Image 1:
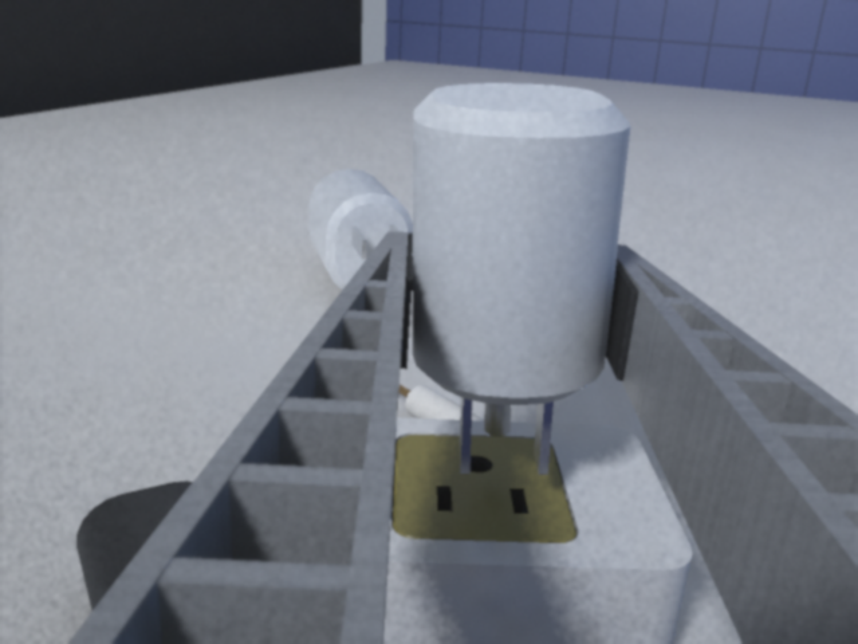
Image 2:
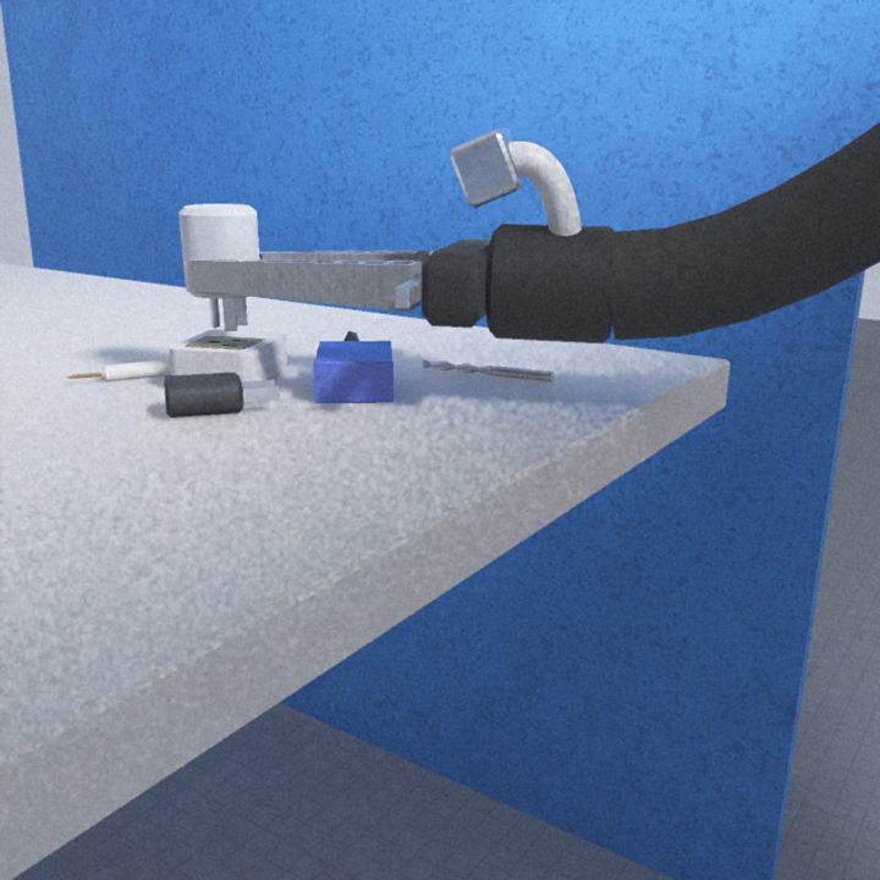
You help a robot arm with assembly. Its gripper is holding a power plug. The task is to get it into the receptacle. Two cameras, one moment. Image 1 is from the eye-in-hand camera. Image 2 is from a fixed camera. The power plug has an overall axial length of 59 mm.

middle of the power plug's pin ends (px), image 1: [499, 448]
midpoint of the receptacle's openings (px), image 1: [479, 482]
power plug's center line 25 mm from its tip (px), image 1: [507, 314]
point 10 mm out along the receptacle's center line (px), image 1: [483, 432]
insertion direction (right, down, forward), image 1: [-0.05, 0.92, 0.39]
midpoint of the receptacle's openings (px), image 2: [225, 342]
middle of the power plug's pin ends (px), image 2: [226, 327]
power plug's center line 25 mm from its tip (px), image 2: [222, 277]
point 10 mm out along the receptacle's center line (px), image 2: [223, 322]
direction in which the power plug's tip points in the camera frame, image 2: [0.00, 0.94, 0.34]
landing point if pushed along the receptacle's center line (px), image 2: [227, 341]
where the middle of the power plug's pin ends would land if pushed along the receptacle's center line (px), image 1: [496, 483]
